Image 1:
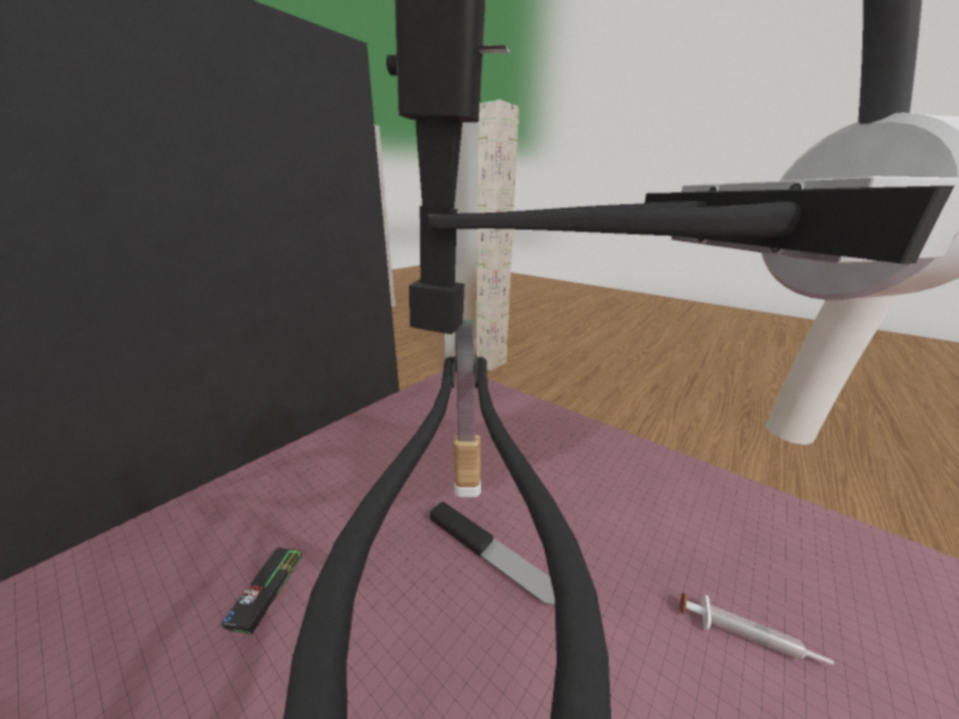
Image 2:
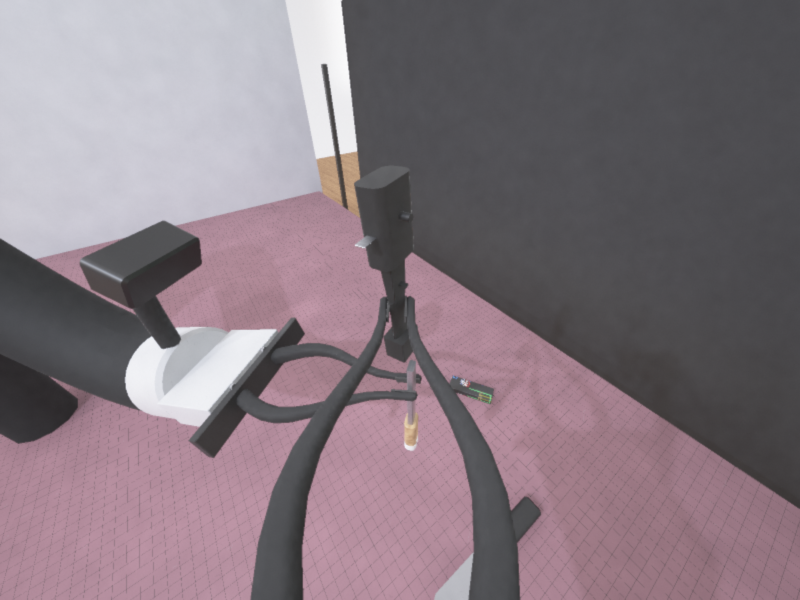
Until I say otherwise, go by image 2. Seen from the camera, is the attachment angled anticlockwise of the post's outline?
No
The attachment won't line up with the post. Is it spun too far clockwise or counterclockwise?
It's spun 16° too far clockwise.
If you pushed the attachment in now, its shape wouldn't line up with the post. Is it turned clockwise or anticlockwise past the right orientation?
It's turned clockwise past it.
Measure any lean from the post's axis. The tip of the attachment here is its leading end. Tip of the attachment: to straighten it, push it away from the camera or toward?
Toward
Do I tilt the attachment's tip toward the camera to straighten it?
Yes.
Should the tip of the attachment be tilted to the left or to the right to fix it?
The tip should be tilted to the left.
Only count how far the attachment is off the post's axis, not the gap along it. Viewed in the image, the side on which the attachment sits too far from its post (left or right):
Left
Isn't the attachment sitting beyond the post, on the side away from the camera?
Yes
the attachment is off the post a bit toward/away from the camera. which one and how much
away, 11.4 mm
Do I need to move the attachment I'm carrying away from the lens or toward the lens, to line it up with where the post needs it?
I need to move it toward the lens.
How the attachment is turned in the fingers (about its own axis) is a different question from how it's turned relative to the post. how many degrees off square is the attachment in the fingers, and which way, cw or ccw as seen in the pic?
31° cw
